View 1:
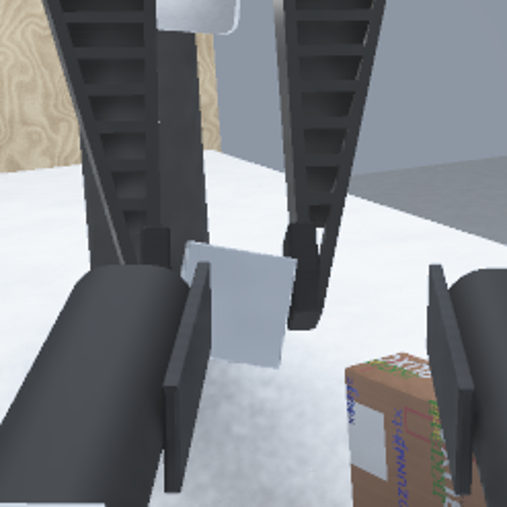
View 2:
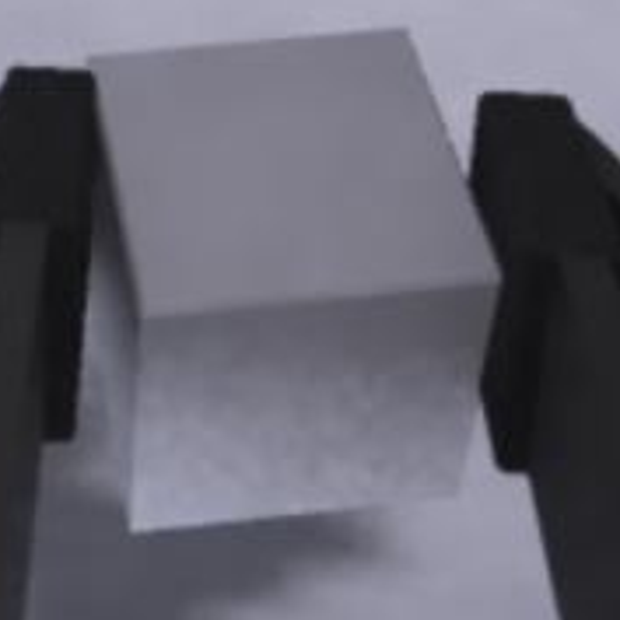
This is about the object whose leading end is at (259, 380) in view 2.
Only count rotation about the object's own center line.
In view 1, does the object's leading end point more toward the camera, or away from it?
toward

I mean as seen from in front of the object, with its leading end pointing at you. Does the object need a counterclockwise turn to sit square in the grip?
yes

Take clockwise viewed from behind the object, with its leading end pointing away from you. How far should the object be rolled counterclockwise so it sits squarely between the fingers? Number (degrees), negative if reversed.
-12

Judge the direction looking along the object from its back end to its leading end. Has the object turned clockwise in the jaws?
no
